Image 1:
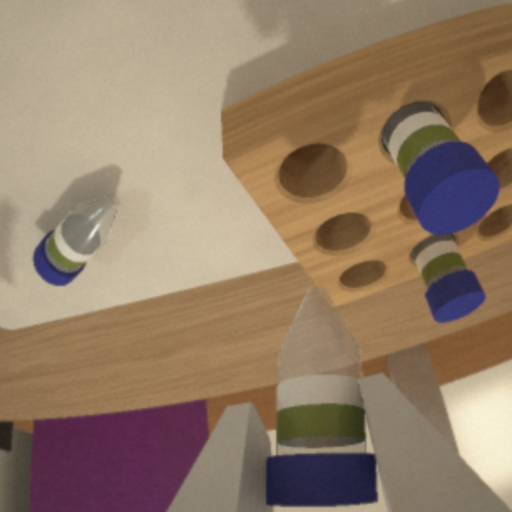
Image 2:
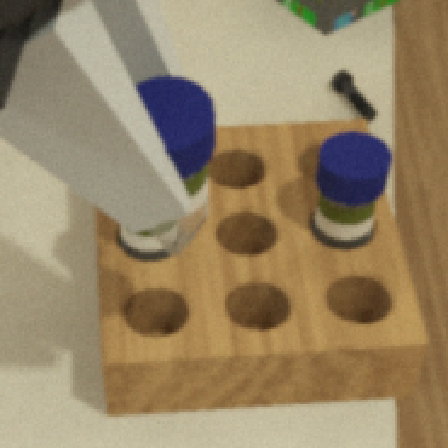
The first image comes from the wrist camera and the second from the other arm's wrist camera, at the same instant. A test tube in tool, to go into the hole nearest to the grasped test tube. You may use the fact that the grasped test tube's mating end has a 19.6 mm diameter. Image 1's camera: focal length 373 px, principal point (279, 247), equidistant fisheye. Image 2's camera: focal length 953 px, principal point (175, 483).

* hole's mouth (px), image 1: (314, 174)
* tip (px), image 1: (317, 291)
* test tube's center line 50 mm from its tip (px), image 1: (321, 490)
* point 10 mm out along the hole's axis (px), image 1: (321, 197)
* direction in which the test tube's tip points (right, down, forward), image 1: [0.02, -0.79, 0.61]
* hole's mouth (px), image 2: (156, 308)
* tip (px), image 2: (176, 248)
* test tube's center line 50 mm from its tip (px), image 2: (166, 122)
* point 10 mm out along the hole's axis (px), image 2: (155, 287)
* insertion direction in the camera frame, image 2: [0.01, 0.53, 0.85]
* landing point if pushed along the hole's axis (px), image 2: (176, 328)
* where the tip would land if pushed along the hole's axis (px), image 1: (294, 198)
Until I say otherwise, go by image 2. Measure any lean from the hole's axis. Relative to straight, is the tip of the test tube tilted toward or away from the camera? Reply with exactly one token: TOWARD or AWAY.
AWAY
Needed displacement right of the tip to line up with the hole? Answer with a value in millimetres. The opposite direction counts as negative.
-6.6
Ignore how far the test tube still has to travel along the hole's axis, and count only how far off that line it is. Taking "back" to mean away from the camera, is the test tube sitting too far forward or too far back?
too far forward
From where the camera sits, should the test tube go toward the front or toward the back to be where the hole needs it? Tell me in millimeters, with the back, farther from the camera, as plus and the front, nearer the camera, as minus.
+8.7 mm
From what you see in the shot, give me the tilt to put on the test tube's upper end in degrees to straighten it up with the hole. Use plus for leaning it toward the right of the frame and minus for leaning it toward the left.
2°
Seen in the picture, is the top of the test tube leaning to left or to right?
left
